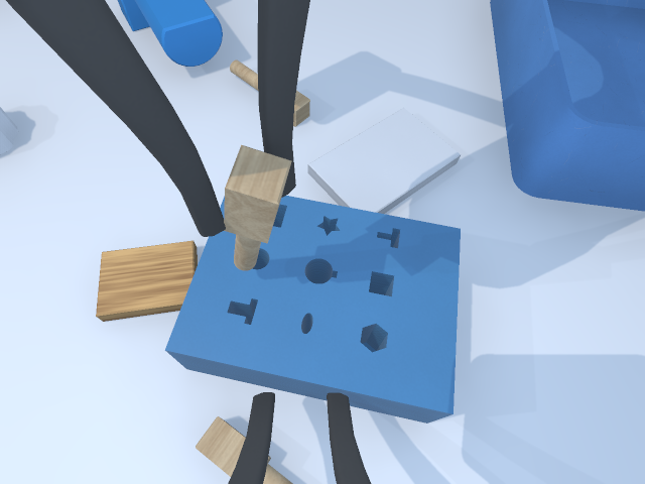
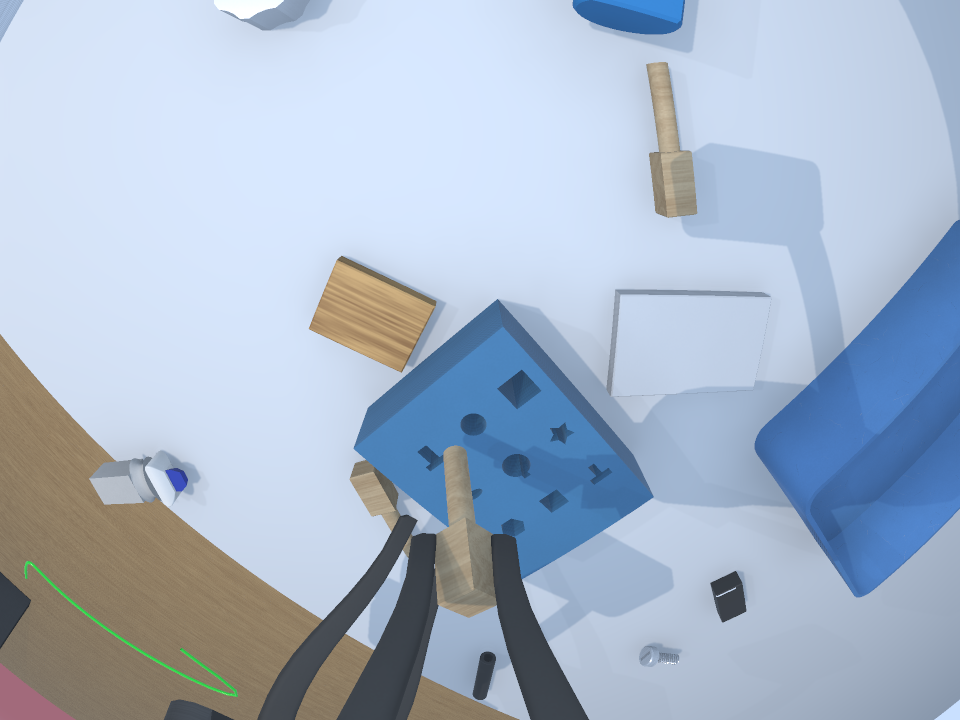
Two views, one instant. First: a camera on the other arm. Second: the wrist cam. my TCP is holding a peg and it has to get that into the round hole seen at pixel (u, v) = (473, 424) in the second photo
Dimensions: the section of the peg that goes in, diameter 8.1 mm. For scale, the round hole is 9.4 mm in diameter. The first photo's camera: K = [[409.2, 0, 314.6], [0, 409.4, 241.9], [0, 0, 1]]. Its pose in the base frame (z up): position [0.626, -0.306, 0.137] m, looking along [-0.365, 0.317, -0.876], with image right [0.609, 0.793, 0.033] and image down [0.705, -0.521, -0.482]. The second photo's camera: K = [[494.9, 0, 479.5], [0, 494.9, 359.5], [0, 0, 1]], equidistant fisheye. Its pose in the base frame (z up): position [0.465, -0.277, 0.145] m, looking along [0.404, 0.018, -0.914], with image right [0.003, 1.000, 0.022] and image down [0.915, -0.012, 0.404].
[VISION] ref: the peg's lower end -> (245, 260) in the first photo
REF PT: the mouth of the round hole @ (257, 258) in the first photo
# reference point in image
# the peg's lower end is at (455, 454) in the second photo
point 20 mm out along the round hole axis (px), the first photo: (252, 233)
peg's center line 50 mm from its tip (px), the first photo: (256, 189)
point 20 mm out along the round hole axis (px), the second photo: (474, 456)
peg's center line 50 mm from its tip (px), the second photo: (468, 581)
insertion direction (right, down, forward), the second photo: [-0.02, -0.40, 0.91]
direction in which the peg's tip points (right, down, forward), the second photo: [-0.11, -0.56, 0.82]
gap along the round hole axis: 13 mm
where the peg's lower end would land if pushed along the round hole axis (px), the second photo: (455, 434)
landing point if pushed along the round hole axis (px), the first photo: (249, 274)

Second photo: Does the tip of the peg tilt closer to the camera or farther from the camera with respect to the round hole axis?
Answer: closer

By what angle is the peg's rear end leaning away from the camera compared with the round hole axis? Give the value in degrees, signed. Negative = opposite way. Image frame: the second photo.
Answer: 10

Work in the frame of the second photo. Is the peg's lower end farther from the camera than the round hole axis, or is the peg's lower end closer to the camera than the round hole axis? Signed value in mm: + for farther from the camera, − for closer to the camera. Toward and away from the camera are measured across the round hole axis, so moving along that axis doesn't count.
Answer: 4

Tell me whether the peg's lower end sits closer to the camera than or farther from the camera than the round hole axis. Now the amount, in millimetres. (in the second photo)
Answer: farther, 4 mm

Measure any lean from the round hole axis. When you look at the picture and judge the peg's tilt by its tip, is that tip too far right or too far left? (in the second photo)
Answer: The tip is too far left.

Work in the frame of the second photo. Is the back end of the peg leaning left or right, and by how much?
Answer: Right, 5°

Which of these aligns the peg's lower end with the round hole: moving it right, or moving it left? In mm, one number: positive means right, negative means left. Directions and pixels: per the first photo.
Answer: 5
